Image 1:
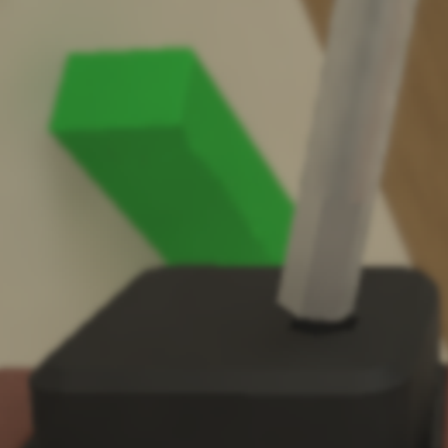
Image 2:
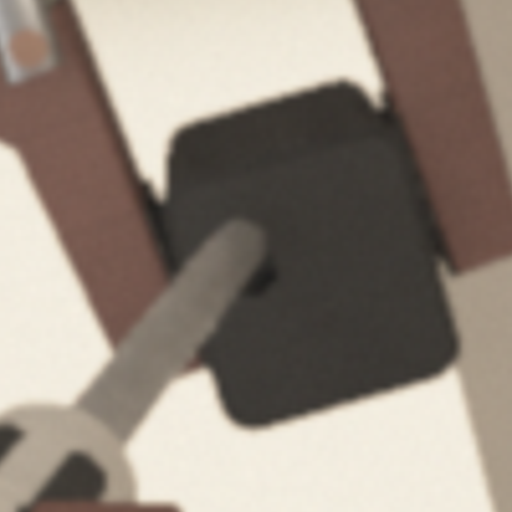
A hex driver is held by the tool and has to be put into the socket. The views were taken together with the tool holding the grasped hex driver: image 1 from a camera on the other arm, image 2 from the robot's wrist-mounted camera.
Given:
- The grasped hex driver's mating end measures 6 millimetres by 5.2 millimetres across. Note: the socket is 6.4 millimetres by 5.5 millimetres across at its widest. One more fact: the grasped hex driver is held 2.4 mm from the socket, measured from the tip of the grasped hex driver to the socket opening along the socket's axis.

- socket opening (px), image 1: x=323, y=323
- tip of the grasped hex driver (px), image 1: x=314, y=311
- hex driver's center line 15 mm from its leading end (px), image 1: x=350, y=129
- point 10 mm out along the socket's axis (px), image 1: x=319, y=205
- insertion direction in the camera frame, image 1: [0.00, 0.97, 0.23]
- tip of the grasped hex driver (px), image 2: x=241, y=242
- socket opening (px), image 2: x=251, y=272
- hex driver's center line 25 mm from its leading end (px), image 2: x=194, y=302
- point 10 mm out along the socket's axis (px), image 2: x=254, y=291
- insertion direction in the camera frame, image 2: [-0.06, -0.20, 0.98]
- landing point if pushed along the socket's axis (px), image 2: x=240, y=238
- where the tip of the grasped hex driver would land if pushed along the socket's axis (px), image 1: x=315, y=339
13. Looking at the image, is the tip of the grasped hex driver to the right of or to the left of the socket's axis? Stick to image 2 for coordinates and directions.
left
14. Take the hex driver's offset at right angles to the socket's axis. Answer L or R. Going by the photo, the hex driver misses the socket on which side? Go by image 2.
L
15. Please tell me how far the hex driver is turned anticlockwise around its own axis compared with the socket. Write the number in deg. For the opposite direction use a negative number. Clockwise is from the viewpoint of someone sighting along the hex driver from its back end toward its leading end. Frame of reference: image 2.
-13
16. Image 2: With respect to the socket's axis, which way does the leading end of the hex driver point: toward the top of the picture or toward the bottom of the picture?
up
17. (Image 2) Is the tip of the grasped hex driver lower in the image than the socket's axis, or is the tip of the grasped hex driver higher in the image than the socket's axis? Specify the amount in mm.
higher, 4.0 mm
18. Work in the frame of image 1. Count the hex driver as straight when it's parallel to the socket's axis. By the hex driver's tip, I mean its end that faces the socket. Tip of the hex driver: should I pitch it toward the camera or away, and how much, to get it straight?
Toward, 3°
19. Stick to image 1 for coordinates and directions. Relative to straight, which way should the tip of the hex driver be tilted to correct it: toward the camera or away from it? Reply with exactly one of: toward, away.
toward
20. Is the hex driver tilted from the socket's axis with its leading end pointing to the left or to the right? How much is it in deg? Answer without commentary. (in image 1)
left, 13°
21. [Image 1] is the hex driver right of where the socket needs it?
no
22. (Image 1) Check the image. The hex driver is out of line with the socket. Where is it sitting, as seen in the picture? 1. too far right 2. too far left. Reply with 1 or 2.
2
